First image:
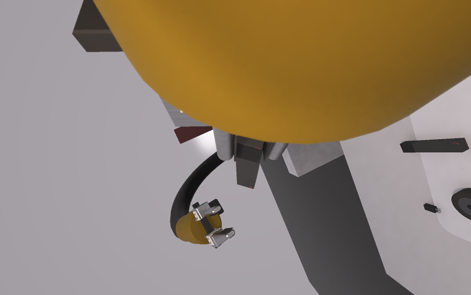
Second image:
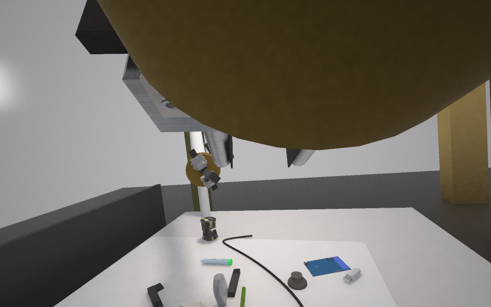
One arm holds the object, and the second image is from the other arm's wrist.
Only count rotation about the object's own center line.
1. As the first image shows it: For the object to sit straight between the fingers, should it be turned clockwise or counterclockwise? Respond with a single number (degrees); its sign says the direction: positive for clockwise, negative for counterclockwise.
-18
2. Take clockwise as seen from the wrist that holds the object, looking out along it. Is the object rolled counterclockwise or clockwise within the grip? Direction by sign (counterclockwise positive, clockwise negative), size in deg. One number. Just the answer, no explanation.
-18
